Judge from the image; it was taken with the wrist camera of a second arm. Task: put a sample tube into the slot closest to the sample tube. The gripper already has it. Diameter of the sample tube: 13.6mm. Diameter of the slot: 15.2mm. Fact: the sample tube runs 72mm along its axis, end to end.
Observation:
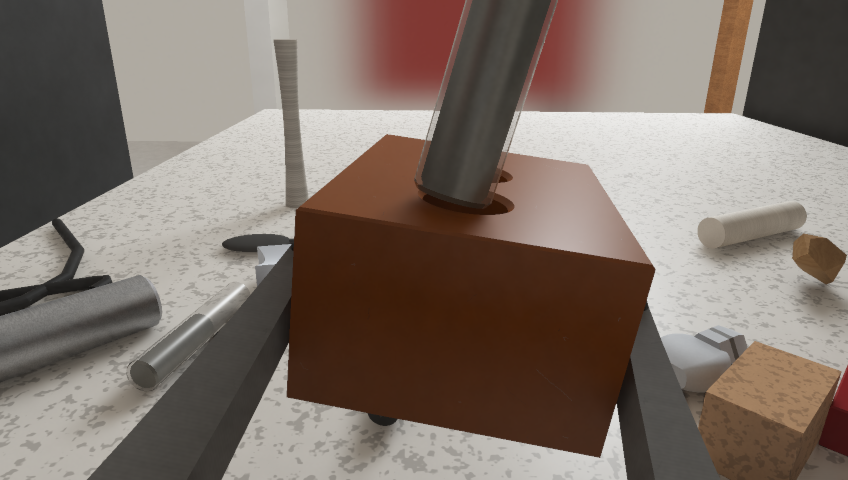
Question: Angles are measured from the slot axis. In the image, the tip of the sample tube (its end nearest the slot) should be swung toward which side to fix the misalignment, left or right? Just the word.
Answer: right
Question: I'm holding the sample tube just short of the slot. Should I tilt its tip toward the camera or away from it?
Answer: Away from the camera.
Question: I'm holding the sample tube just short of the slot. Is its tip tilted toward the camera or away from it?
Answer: Toward the camera.
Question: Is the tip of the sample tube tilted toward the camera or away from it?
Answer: toward
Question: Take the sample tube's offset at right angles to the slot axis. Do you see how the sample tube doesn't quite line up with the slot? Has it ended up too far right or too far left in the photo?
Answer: It's ended up too far left.
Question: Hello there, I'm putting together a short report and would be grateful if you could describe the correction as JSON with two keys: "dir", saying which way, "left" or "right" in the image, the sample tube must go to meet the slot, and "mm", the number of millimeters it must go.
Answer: {"dir": "right", "mm": 2.6}
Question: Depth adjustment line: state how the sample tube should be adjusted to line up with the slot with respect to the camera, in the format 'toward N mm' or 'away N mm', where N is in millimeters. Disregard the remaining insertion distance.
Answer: away 4.1 mm
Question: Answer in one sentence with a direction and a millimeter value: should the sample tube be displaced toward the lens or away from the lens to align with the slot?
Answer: It should be displaced 4.1 mm away from the lens.
